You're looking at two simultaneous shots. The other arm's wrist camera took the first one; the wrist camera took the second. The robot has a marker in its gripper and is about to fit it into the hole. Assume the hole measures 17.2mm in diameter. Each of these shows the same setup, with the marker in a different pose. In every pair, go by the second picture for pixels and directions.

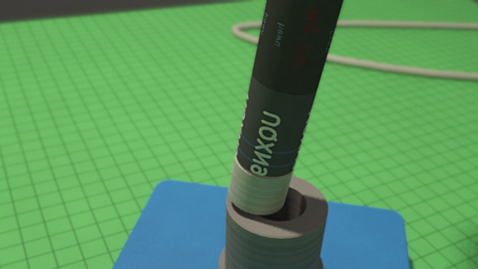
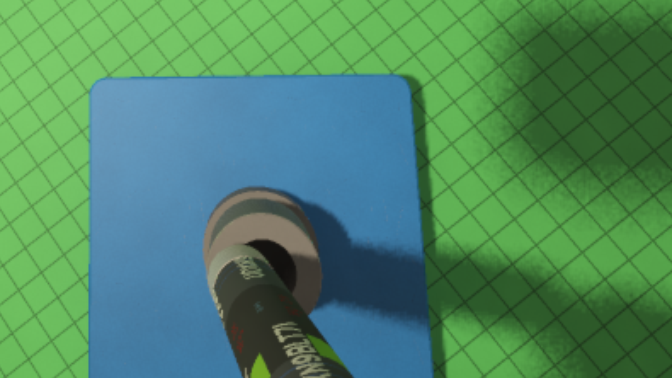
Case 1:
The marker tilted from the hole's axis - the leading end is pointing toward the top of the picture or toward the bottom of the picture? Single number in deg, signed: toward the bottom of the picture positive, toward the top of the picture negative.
0
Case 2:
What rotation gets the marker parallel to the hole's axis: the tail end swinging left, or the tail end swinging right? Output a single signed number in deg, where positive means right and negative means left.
-8
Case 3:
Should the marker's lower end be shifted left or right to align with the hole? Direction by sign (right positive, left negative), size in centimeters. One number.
0.64
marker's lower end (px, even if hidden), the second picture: [239, 277]
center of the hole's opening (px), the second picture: [263, 273]
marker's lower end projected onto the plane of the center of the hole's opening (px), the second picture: [239, 276]
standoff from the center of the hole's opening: 0.12 cm

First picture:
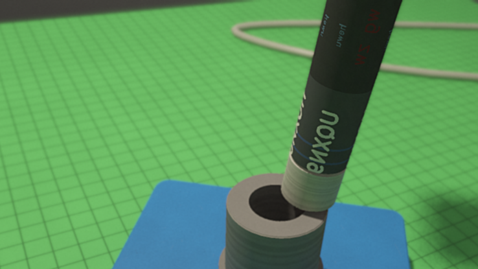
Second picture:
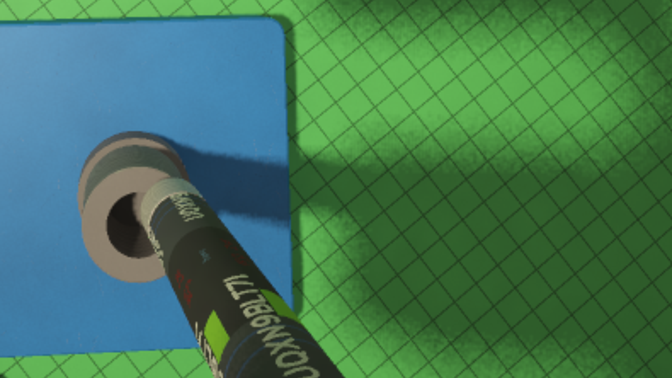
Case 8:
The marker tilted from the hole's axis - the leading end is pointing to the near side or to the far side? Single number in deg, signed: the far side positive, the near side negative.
-2
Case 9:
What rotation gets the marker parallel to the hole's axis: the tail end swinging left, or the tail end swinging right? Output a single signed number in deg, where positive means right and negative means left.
-6
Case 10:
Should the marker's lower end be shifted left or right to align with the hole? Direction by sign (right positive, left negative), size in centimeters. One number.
-0.91
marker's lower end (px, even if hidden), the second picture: [171, 208]
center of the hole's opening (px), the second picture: [138, 225]
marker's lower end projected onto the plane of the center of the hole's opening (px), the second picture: [170, 207]
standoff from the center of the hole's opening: 0.09 cm

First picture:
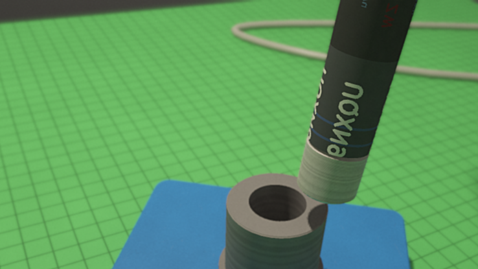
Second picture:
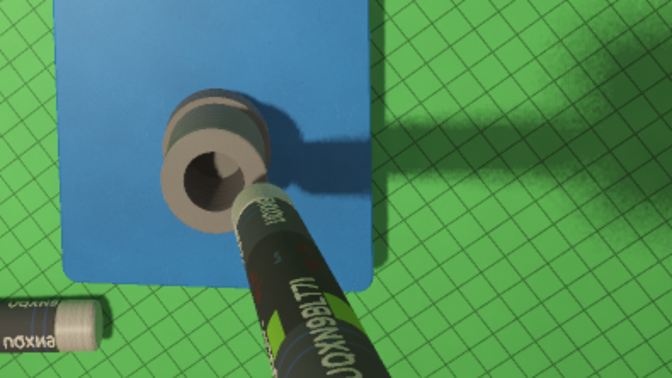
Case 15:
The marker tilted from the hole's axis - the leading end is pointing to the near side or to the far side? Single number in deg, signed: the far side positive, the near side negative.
7
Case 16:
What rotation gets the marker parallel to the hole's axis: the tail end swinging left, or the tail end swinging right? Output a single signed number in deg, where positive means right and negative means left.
-5
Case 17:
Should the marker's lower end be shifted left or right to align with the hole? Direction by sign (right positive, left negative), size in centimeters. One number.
-1.31
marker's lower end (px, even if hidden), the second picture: [262, 213]
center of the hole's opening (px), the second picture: [213, 181]
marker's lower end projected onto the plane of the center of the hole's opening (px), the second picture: [261, 198]
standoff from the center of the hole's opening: 1.03 cm

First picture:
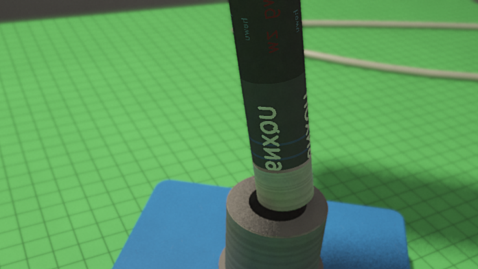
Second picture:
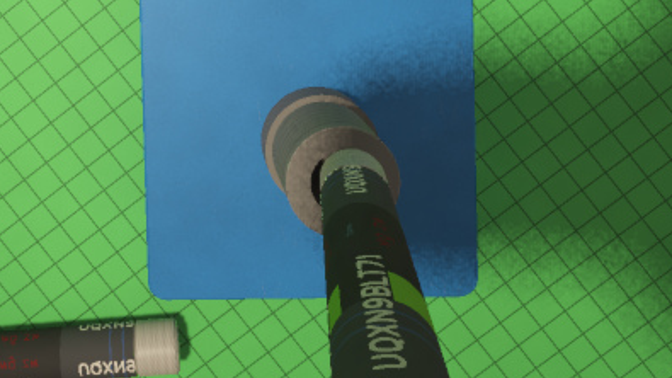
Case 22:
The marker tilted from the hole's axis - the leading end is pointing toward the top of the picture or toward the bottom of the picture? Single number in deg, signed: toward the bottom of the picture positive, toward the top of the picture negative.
1
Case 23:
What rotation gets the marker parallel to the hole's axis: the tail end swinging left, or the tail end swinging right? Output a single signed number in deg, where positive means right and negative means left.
10
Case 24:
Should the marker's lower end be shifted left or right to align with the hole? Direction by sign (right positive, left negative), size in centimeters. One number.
-0.20
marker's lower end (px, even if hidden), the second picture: [352, 179]
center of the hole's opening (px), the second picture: [343, 183]
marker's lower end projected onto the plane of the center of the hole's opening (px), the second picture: [351, 177]
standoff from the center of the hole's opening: 0.15 cm
